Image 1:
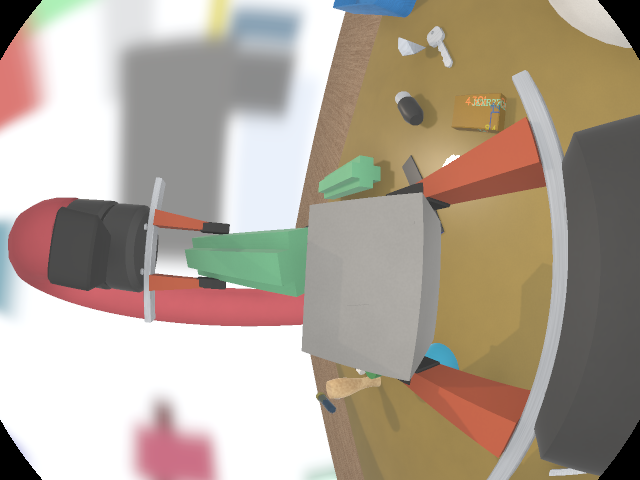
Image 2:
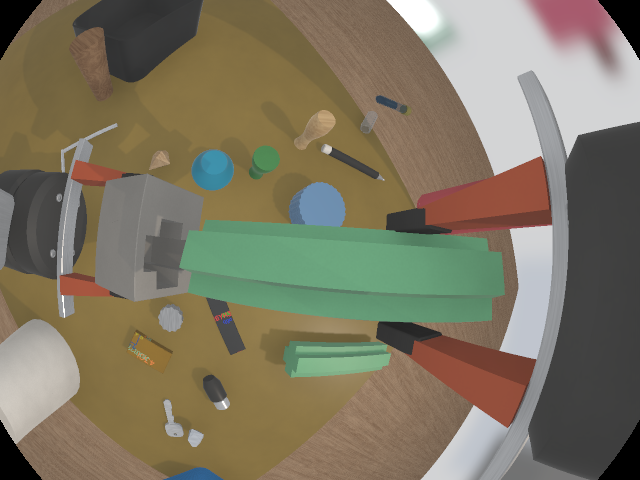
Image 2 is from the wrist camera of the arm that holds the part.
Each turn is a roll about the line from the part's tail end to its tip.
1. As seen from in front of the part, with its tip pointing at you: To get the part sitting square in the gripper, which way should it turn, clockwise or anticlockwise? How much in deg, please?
clockwise, 15.8 degrees
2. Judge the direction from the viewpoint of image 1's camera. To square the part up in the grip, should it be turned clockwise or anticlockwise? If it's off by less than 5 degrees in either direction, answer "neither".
clockwise
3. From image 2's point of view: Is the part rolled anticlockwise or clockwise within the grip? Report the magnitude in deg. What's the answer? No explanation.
clockwise, 15.8 degrees
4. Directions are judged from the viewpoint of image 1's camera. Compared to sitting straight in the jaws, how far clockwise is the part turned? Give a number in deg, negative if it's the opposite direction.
-15.8
